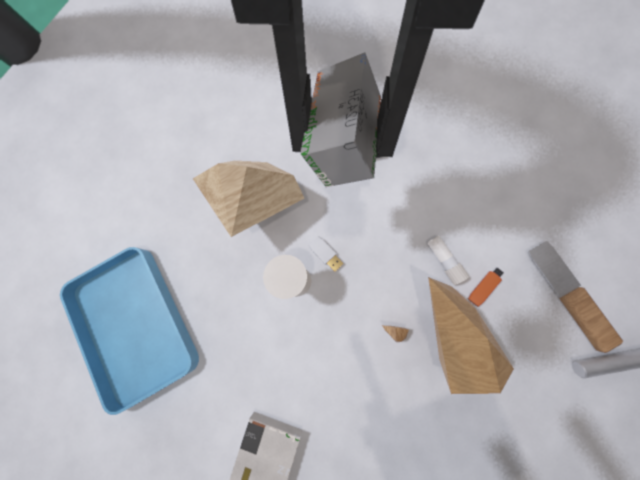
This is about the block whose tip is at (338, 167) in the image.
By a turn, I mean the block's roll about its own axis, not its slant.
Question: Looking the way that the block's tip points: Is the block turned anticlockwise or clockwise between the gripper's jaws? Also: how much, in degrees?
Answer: Clockwise, 26°
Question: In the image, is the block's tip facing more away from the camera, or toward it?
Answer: Toward
